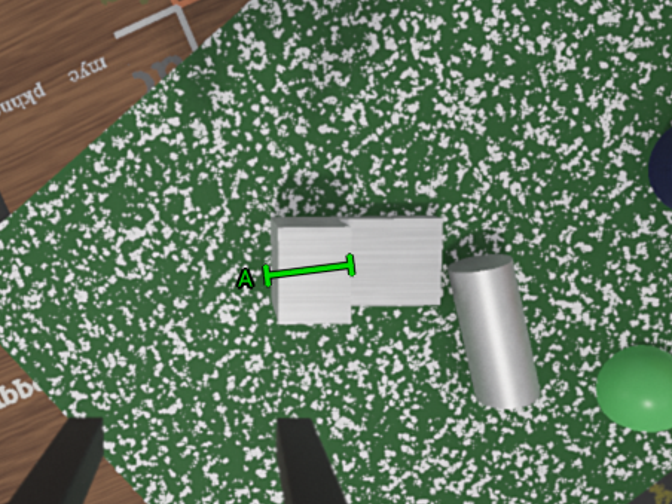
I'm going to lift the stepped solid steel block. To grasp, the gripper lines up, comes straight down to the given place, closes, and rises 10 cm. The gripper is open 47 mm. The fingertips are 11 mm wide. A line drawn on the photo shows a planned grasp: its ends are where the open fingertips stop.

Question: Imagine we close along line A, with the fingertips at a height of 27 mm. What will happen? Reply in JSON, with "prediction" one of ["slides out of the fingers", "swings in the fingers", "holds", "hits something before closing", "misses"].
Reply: {"prediction": "holds"}
